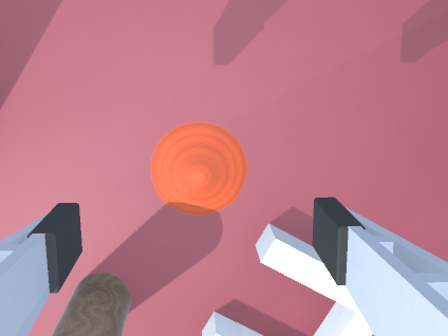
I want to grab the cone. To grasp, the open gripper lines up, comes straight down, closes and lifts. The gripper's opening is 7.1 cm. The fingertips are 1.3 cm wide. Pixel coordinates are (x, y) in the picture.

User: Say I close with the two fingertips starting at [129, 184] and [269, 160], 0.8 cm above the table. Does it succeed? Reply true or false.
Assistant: false
